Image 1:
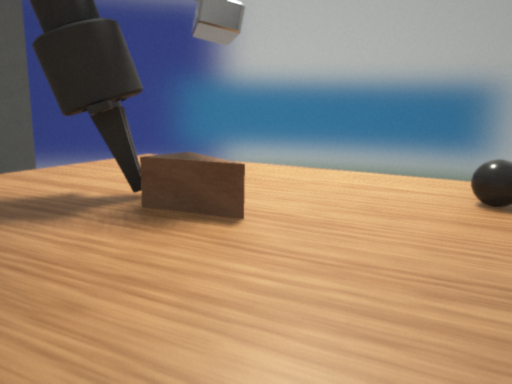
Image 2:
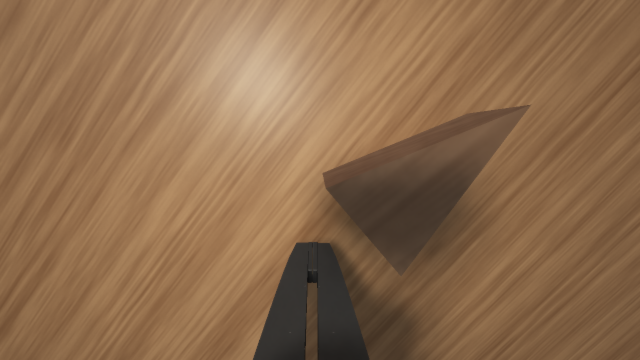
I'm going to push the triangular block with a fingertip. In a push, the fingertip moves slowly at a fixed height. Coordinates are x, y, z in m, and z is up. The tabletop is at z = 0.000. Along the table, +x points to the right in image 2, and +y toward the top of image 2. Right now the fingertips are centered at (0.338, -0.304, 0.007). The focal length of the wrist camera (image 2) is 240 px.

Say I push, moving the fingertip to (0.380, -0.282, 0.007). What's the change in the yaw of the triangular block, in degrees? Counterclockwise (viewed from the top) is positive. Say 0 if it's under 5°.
25
